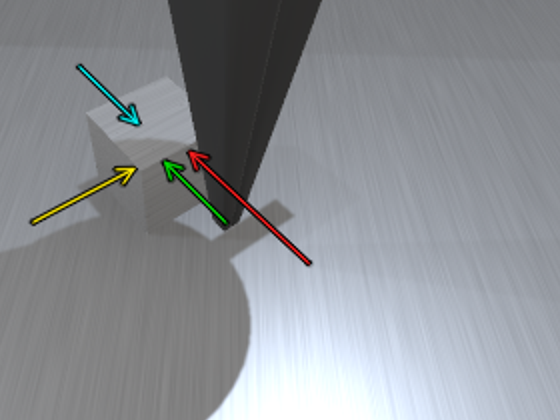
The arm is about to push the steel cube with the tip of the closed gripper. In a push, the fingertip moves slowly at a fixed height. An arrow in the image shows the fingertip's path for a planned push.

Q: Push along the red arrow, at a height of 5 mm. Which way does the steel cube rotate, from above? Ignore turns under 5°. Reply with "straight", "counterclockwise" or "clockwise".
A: counterclockwise
